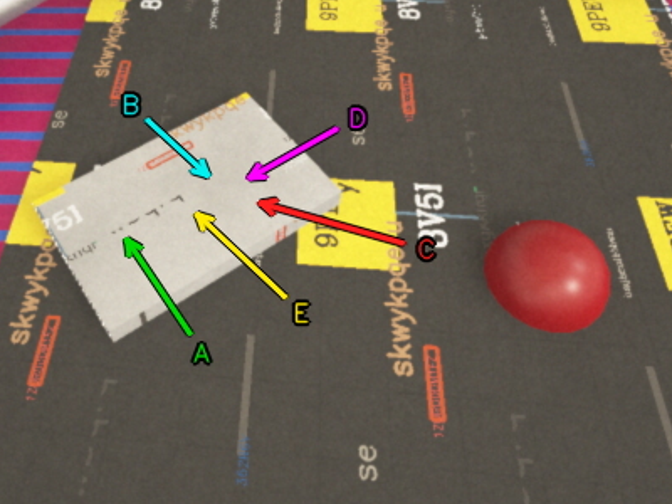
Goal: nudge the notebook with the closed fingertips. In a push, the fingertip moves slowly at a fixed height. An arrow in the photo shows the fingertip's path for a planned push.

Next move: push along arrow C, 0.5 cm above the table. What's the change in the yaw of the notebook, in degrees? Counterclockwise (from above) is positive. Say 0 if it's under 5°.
12
